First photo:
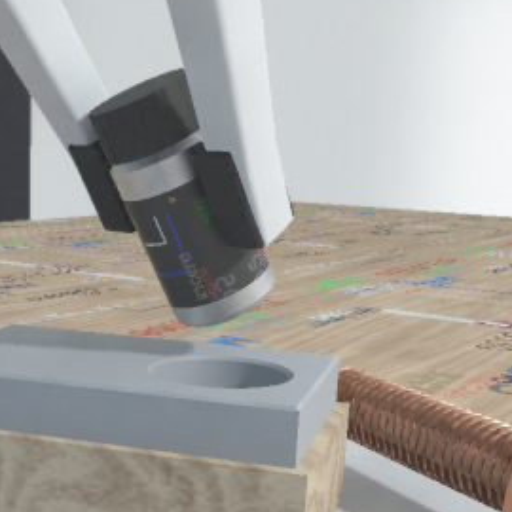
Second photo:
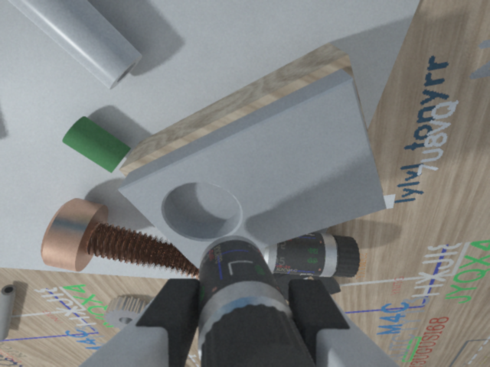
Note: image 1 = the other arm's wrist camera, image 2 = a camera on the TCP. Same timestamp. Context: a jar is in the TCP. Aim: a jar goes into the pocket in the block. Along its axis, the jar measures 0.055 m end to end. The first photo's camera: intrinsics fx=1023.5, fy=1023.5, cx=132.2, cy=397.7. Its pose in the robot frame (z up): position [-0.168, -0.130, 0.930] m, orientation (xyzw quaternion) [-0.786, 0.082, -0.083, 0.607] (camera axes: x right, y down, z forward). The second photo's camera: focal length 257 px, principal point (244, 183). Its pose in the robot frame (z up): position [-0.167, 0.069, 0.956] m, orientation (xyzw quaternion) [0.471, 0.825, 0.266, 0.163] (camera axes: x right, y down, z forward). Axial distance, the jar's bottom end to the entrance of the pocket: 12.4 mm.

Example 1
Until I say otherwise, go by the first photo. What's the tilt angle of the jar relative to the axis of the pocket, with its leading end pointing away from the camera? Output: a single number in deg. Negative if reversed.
+12.8
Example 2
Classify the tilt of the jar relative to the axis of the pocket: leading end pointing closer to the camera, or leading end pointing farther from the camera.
farther
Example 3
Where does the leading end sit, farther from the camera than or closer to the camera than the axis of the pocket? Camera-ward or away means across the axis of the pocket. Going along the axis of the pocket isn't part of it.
farther
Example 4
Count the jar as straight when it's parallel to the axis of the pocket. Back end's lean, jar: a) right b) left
b
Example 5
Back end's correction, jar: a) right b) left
a
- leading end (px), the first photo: (228, 304)
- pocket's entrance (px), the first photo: (220, 370)
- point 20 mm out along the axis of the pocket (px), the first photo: (225, 284)
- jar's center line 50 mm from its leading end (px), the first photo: (147, 114)
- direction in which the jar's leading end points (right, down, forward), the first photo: [0.41, 0.83, 0.38]
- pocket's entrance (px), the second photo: (202, 214)
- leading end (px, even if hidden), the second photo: (231, 263)
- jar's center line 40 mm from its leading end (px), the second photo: (248, 337)
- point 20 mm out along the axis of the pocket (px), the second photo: (193, 253)
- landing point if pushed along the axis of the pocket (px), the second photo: (232, 240)
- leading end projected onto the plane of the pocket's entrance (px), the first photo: (225, 353)
